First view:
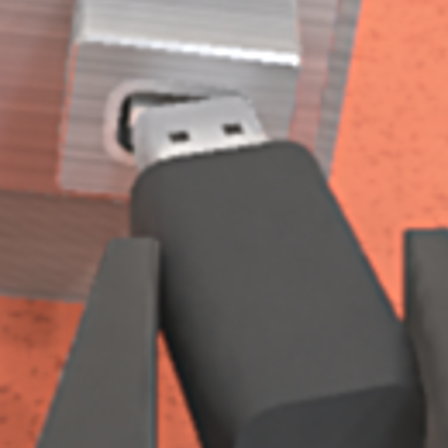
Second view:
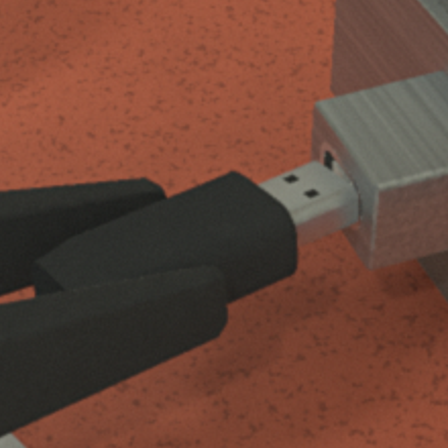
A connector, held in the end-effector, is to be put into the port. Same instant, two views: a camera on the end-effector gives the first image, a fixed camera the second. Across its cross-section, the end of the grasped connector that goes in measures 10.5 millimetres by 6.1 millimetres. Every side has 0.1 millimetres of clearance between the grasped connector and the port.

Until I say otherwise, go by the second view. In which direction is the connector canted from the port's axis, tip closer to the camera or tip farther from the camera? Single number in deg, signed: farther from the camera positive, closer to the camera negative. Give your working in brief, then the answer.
If it were straight, the connector would be seen about 70° from end-on
It's seen about 60° from end-on
Its back end leans 70 - 60 = 10° closer to the camera, so its tip points farther from the camera
Final answer: 10
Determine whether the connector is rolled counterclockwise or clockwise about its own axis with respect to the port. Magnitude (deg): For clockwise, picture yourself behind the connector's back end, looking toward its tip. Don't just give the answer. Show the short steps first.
Across its tip, its midline runs from (335, 171) to (336, 209)
Matched to the port, that would run from (337, 173) to (334, 207)
So it's rolled about 9° counterclockwise
Final answer: Counterclockwise, 9 deg
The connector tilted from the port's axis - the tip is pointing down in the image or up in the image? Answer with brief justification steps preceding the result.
Tip at (335, 190)
30 mm back along its center line: (149, 271)
If it were straight, that would be at (128, 244)
The difference has a component of 30.9 px down in the image
At about 7.62 px/mm, that's 30.9 / 7.62 = 4.1 mm
Its back end leans asin(4.1 / 30) = 8° that way, so its tip points up in the image
Final answer: Up
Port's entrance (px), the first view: (178, 126)
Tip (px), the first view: (192, 131)
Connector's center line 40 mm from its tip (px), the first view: (317, 420)
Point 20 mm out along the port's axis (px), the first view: (179, 256)
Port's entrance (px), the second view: (340, 185)
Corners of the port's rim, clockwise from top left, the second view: (325, 144), (359, 192), (356, 227), (322, 179)
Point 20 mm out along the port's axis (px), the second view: (204, 220)
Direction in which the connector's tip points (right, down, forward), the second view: [0.88, -0.33, 0.35]
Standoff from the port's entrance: 1.2 mm
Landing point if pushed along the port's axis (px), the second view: (344, 188)
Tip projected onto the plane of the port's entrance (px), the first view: (191, 123)
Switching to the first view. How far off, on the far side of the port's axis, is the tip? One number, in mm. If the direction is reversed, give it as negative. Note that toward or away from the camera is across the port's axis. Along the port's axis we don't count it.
-0.3
